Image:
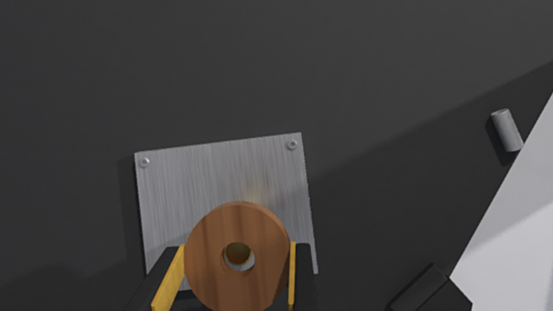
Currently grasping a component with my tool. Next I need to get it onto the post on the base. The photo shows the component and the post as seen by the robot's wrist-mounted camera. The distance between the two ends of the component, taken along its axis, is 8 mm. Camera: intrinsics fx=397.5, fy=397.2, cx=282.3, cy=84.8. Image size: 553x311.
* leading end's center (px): (240,253)
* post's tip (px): (238,251)
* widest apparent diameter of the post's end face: 25 px
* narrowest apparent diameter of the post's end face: 25 px
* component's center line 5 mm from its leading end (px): (238,257)
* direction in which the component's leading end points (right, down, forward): [0.06, 0.07, 1.00]
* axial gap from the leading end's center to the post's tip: 1.6 mm
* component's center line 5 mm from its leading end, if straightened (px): (239,257)
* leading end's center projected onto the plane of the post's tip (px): (240,251)
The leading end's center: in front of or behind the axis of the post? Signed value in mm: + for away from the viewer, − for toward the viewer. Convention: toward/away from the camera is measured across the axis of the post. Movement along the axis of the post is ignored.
-0.4
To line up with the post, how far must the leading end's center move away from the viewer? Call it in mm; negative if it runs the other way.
0.4
